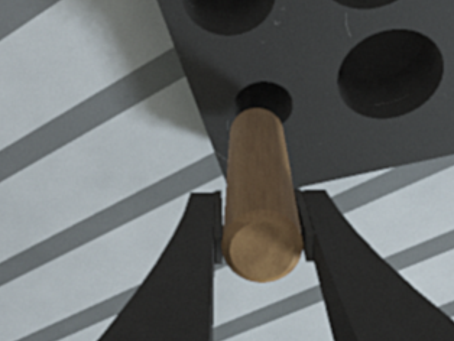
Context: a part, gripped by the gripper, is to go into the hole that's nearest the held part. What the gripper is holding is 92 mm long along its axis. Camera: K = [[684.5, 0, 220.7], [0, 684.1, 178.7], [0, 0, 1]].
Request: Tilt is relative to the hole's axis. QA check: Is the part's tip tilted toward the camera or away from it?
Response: The tip is tilted 21° away from the camera.

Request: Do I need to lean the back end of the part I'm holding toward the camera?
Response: No.

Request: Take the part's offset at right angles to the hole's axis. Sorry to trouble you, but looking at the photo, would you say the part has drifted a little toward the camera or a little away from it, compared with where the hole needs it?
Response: away

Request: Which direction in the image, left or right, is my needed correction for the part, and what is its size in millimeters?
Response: Right, 3.1 mm

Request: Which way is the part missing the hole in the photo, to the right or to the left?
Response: It's missing it to the left.

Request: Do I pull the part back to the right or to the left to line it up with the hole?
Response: right
